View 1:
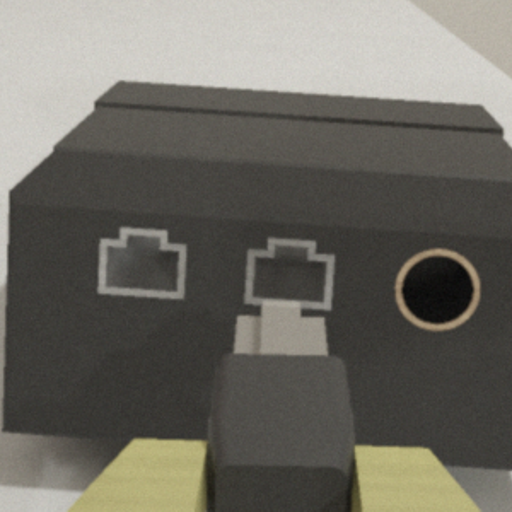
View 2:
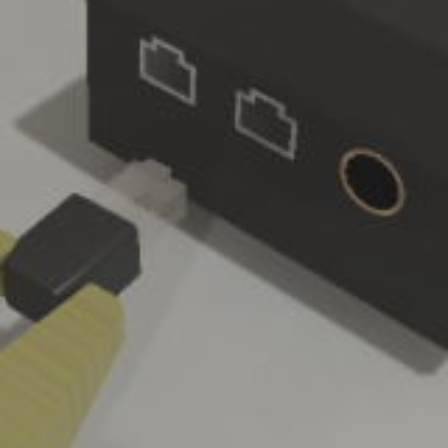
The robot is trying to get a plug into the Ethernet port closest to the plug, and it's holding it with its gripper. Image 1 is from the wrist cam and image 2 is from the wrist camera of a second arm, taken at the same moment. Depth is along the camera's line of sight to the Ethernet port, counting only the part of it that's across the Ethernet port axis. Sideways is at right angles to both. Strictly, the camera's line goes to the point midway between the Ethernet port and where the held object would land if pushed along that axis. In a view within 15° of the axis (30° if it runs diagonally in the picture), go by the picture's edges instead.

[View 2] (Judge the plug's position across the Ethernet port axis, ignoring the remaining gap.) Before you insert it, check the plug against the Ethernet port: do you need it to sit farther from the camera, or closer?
Farther

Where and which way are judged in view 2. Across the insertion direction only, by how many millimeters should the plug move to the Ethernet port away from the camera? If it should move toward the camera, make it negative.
+2.8 mm

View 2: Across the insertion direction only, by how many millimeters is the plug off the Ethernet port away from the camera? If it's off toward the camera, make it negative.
-2.8 mm

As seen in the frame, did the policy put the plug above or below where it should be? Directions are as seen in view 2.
Above

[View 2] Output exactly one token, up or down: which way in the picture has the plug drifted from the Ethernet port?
up

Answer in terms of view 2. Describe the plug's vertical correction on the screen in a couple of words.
Move it down

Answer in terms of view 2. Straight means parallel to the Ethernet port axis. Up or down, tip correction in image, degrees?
Down 3°

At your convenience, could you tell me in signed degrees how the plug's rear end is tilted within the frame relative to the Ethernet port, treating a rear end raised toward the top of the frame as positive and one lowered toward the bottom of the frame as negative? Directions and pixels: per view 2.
-3°
